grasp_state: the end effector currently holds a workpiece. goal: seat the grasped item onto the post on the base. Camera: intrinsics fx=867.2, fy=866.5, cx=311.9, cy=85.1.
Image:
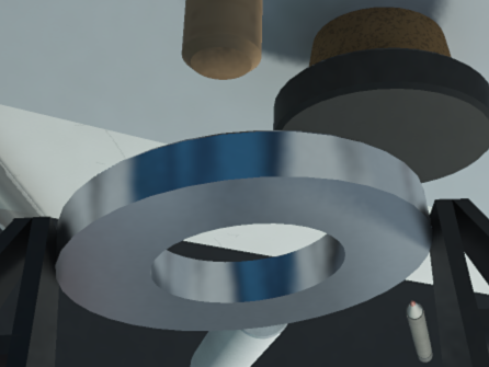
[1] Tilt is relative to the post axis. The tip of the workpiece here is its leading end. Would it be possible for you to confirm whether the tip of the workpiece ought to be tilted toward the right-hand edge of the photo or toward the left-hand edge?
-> It ought to be tilted toward the right-hand edge.

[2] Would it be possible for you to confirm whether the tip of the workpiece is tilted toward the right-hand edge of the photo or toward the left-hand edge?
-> It is tilted toward the left-hand edge.

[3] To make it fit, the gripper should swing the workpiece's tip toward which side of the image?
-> Right

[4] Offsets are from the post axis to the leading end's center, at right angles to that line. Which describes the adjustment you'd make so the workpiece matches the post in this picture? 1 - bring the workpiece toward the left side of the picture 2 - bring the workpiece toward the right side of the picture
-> 1

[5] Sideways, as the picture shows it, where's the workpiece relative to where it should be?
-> Too far right

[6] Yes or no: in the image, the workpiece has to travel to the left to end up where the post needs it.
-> Yes

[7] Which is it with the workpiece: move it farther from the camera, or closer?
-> Move it closer to the camera, 3 mm.

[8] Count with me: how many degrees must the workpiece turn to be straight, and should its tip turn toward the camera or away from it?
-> 3 degrees, toward the camera.
